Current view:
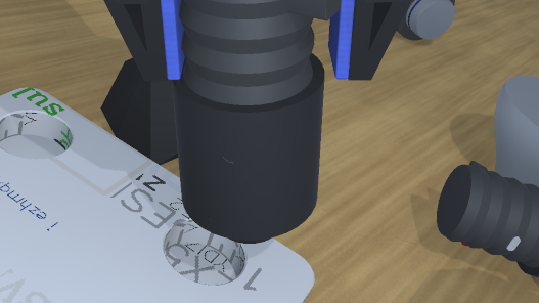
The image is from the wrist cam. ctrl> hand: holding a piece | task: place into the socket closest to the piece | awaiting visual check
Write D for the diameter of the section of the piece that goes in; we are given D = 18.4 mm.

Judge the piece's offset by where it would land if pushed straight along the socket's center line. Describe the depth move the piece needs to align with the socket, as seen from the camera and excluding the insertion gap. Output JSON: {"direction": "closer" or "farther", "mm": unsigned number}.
{"direction": "closer", "mm": 7}
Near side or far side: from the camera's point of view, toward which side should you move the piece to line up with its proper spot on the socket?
Near side
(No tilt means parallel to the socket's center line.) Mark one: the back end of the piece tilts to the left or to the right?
left
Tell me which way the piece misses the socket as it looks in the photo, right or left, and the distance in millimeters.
Right, 7 millimeters
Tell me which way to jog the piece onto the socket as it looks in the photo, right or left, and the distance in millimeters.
Left, 7 millimeters
